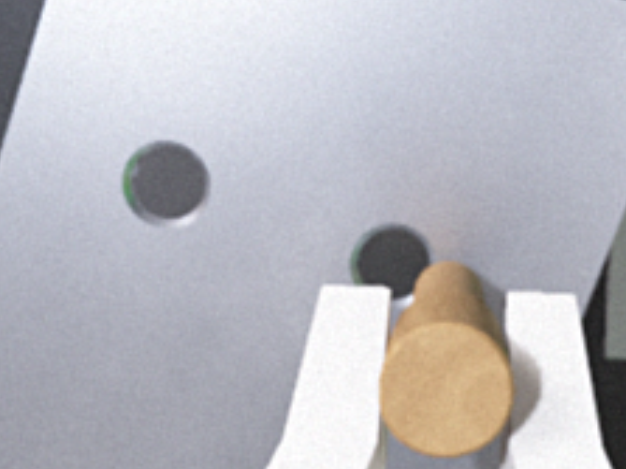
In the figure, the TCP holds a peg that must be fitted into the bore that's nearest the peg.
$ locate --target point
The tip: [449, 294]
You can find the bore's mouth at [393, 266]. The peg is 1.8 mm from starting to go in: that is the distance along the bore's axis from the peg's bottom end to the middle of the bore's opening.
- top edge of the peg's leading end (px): [448, 267]
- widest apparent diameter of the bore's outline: 74 px
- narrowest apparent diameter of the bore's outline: 72 px
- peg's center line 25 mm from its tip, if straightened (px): [447, 332]
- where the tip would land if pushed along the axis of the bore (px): [449, 292]
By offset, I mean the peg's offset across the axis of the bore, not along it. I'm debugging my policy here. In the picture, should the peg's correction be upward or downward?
Upward
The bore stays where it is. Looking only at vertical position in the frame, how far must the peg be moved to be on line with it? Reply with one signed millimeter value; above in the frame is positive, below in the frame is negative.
+4.7 mm
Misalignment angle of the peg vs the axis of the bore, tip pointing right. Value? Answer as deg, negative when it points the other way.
0
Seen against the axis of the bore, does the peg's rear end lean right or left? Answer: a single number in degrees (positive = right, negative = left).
0
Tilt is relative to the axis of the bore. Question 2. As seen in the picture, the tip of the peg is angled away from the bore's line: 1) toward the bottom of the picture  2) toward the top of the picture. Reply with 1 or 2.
1
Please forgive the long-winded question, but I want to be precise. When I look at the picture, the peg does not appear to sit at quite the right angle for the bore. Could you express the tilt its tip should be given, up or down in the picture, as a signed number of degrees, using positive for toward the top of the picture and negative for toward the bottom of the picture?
+6°
